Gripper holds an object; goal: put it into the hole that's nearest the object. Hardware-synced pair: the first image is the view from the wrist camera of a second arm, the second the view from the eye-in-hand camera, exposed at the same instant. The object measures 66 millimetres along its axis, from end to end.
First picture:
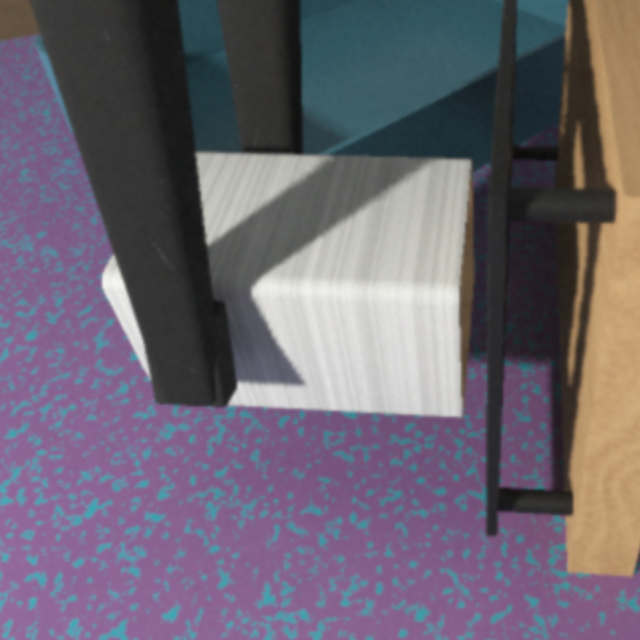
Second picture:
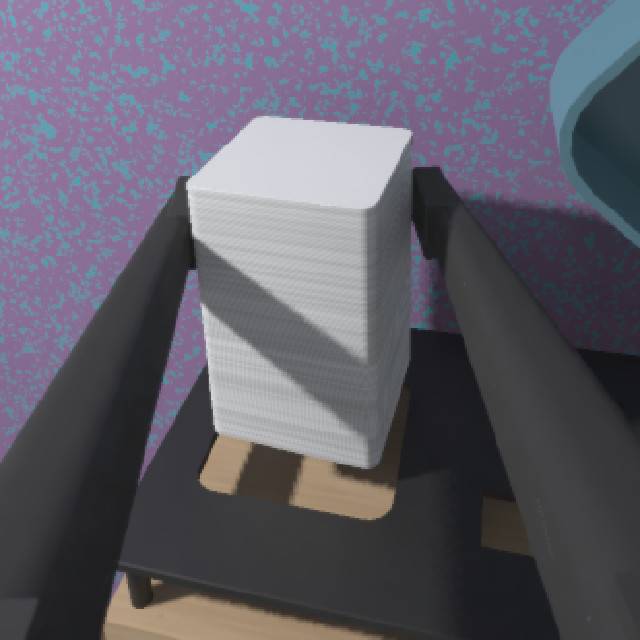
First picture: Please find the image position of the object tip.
(467, 288)
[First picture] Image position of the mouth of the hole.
(494, 266)
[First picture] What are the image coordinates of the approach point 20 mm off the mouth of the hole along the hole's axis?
(399, 263)
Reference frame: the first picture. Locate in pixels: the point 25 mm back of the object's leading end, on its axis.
(352, 283)
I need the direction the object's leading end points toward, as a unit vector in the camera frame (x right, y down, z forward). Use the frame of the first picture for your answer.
[1.00, 0.04, -0.08]
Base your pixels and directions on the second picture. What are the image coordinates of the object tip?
(317, 390)
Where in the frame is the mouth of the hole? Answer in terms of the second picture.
(311, 427)
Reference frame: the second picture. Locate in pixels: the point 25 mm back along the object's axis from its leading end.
(313, 309)
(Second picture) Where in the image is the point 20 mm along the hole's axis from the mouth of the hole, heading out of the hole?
(308, 362)
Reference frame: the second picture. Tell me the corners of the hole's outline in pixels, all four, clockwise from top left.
(252, 354), (413, 377), (389, 523), (190, 485)
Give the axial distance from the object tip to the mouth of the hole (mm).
5.7 mm
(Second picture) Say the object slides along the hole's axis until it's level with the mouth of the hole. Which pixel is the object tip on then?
(318, 408)
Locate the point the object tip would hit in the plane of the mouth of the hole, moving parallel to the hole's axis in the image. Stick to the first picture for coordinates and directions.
(494, 289)
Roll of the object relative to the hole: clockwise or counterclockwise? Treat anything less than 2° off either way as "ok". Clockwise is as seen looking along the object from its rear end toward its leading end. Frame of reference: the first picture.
clockwise
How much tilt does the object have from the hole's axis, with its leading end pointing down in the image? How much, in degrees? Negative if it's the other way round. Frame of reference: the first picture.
0
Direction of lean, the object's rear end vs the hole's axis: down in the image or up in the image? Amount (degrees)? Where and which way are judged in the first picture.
0°
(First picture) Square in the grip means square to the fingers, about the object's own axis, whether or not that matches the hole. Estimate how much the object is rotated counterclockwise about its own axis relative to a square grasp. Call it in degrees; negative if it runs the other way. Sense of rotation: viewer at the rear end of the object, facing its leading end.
-20
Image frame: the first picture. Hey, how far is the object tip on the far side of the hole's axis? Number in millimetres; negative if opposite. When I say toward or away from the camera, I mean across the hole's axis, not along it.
+4.7
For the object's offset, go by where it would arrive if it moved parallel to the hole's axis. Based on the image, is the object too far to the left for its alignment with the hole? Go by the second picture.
No
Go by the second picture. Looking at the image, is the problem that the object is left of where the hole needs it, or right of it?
It's right of it.
